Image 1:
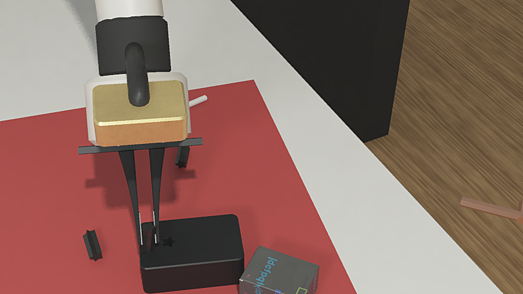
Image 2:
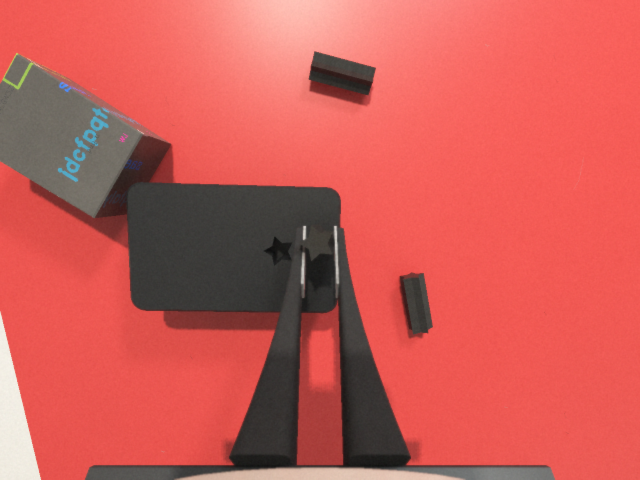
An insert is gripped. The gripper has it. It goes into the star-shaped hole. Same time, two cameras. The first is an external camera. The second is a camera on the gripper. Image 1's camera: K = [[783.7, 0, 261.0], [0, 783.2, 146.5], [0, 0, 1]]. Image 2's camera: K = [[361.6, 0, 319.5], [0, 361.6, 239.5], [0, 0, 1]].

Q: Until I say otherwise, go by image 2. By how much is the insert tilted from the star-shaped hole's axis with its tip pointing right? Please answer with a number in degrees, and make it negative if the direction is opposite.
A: 7

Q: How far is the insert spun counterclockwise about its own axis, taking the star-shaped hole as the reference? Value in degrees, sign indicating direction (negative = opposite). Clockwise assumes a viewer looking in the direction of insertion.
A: 1

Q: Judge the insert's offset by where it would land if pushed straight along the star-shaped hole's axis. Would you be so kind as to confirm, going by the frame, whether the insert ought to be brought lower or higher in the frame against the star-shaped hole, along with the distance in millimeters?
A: Lower, 5 mm

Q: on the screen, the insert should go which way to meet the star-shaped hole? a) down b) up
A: a

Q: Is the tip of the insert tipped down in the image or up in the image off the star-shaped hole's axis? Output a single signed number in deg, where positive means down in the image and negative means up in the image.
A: 4

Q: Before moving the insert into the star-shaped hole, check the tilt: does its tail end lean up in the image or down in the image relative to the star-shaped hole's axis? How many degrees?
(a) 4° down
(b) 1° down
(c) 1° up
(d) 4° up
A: d

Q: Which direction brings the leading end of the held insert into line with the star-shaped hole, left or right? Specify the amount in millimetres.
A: Left, 18 mm

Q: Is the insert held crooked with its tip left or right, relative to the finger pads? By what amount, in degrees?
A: Right, 5°
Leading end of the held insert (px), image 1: (147, 248)
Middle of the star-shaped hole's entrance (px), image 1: (168, 242)
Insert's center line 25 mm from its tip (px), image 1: (148, 229)
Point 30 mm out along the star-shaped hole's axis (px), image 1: (166, 216)
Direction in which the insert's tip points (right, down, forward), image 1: [-0.15, 0.70, 0.70]
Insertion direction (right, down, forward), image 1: [-0.02, 0.75, 0.66]
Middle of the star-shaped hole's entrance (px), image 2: (279, 251)
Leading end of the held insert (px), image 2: (323, 238)
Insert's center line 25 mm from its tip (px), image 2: (317, 242)
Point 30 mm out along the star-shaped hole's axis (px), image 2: (271, 266)
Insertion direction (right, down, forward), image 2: [-0.03, -0.13, 0.99]
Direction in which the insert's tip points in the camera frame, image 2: [0.09, -0.05, 0.99]
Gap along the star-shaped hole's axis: 1 mm
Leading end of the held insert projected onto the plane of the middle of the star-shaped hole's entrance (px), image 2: (323, 238)
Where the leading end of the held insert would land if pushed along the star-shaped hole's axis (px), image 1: (147, 249)
